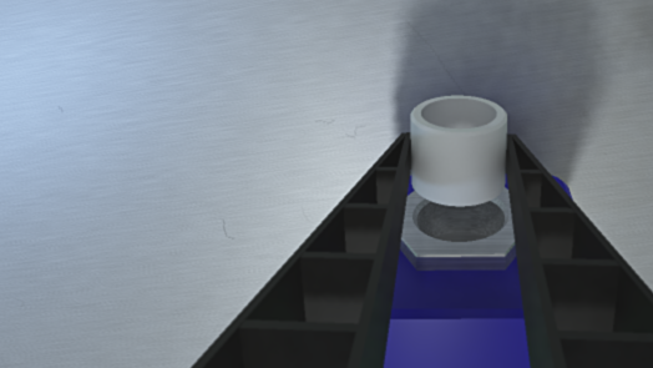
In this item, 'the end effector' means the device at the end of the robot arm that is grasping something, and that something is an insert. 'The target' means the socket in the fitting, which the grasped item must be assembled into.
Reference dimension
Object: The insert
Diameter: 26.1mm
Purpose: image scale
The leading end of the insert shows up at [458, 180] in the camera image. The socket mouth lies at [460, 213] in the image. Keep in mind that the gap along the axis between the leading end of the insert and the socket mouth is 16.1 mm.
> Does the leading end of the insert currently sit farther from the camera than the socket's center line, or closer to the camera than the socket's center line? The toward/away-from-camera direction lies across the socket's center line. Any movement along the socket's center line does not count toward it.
Closer
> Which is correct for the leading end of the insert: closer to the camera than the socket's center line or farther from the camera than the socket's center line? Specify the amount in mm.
9.0 mm closer
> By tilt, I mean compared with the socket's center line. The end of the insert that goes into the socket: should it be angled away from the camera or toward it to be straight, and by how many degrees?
Toward the camera, 2°
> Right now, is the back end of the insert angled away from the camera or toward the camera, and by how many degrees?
Toward the camera, 2 degrees
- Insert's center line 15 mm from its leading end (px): [458, 131]
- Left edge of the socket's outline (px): [416, 214]
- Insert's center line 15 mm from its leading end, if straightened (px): [456, 131]
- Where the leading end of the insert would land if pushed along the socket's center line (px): [460, 230]
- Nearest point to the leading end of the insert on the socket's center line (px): [458, 165]
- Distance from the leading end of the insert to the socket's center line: 9.0 mm
